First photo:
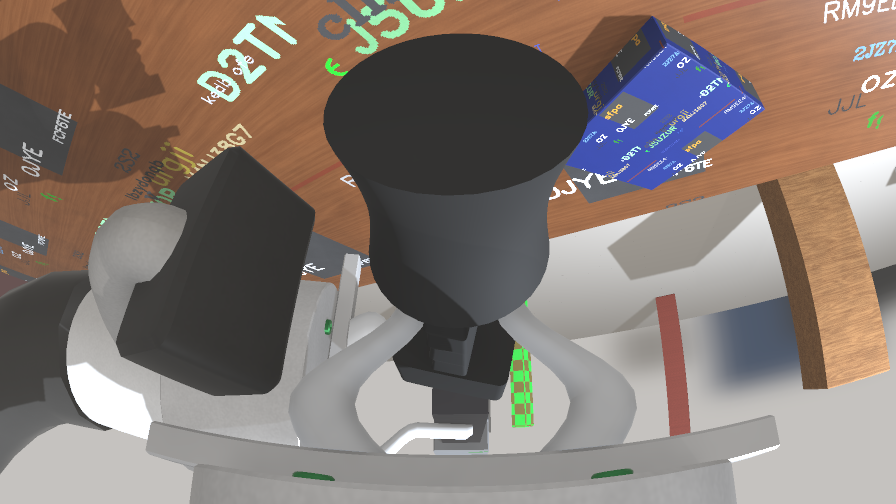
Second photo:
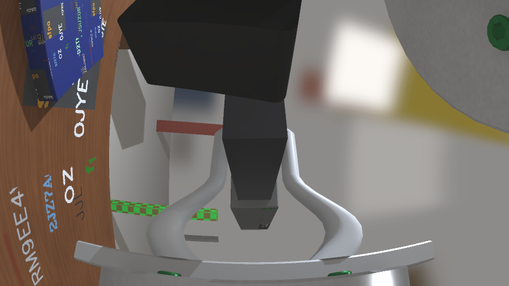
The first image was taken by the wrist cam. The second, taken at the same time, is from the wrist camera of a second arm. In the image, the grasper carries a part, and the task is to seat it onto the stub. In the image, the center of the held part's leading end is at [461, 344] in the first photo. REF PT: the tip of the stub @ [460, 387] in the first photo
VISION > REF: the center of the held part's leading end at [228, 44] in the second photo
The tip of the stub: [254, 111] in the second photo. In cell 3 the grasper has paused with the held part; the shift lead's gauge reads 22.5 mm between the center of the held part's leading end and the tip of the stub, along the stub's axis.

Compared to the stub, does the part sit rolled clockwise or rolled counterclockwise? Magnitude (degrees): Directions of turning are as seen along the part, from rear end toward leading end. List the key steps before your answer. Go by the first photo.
Across its leading end, its midline runs from [412, 334] to [510, 354]
Matched to the stub, that would run from [411, 344] to [511, 343]
So it's rolled about 13° clockwise
So: Clockwise, 13°
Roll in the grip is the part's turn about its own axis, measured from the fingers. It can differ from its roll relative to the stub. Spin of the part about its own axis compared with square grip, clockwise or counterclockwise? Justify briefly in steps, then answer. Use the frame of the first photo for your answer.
Across its leading end, its midline runs from [412, 334] to [510, 354]
Square in the fingers, that would run from [411, 344] to [511, 343]
So it's rolled about 13° clockwise
So: Clockwise
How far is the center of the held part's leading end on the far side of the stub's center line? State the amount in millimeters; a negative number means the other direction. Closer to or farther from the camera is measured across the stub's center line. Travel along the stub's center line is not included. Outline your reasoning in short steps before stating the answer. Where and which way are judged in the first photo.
The first photo: leading end at [461, 344], stub at [460, 387]
The second photo: leading end at [228, 44], stub at [254, 111]
Let g be the gap along the axis, d the offset away from the first photo's camera, and s the offset to the right in the first photo
s ≈ 0.5 mm
In the first photo it looks 10.8 mm out along the axis: 0.26 g + 0.97 d - 0.01 s = 10.8
In the second photo it looks 13.2 mm out along the axis: 0.57 g - 0.03 d + 0.82 s = 13.2
Solving: g = 22.7 mm, d = 5.1 mm
So: 5.1
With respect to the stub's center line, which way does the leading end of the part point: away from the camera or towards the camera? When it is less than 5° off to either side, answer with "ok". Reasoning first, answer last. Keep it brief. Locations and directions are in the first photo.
If it were straight, the part would be seen about 21° from end-on
It's seen about 21° from end-on
Its rear end leans 21 - 21 = 0°
So: ok
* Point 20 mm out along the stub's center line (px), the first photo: [459, 366]
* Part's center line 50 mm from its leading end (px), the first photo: [458, 222]
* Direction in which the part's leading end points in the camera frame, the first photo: [0.03, 0.56, 0.83]
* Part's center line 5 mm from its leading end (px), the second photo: [226, 23]
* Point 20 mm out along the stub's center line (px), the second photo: [254, 54]
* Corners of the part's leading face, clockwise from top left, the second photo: [193, 9], [298, 19], [284, 105], [142, 84]
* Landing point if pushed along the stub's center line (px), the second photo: [235, 110]
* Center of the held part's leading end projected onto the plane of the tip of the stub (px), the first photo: [461, 371]
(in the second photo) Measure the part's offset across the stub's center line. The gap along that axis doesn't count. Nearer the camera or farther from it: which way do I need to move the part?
Nearer the camera.
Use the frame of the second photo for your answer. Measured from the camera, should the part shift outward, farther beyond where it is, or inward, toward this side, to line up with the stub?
Inward
